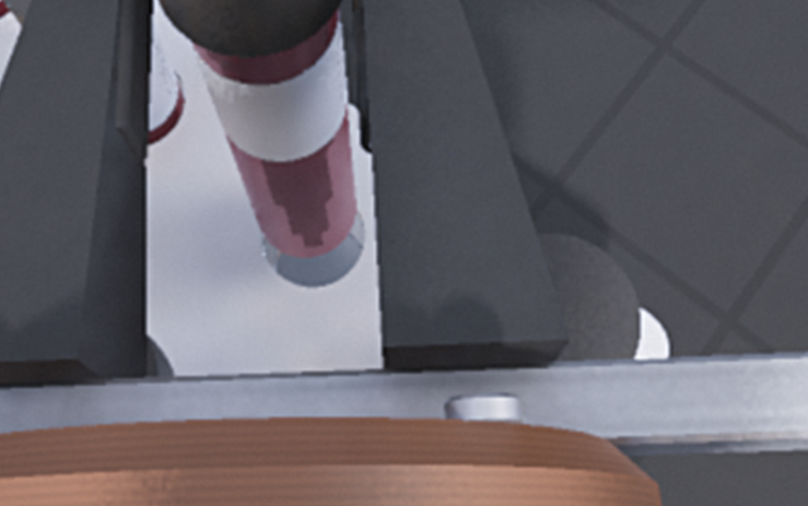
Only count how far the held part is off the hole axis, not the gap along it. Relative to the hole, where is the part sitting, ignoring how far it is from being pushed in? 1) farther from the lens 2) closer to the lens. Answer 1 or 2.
1
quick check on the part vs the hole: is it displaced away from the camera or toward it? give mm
away from the camera, 1.4 mm
